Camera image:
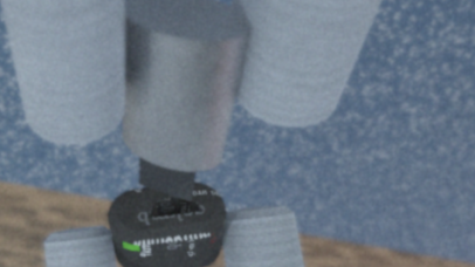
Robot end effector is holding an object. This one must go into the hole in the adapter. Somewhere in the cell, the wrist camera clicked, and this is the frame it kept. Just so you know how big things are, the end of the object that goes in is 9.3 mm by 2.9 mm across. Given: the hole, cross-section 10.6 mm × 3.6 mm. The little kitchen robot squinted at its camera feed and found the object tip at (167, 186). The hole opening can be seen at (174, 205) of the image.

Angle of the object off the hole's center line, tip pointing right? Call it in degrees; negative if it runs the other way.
-4.2

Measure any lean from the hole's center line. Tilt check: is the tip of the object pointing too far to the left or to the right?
left

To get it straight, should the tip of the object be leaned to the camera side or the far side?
Lean it 3.4° to the far side.

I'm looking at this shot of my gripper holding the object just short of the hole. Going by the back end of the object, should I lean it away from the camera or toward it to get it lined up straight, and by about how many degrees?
Toward the camera, 3.4°

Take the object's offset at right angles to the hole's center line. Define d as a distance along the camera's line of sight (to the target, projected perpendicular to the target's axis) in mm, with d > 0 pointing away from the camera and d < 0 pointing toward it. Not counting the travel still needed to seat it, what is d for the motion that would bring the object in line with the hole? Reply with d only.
1

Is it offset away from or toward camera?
Toward

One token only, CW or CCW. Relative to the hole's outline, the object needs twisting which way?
CCW

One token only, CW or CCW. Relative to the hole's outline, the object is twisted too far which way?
CW

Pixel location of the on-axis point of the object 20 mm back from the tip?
(174, 106)

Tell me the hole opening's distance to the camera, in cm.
9.9 cm

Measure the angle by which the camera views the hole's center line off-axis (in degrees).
29.0

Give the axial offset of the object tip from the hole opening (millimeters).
9

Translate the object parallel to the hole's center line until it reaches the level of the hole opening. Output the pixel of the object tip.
(168, 211)
